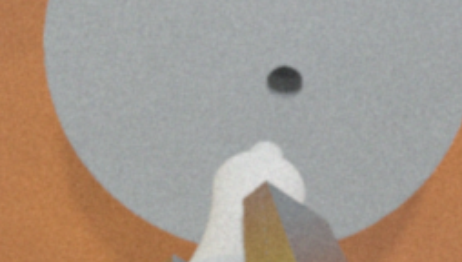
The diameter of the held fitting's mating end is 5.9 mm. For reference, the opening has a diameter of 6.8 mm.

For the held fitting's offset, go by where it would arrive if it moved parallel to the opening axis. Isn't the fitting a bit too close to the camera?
No

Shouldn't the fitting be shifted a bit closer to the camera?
Yes

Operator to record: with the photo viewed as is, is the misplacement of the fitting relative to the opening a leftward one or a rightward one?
Leftward
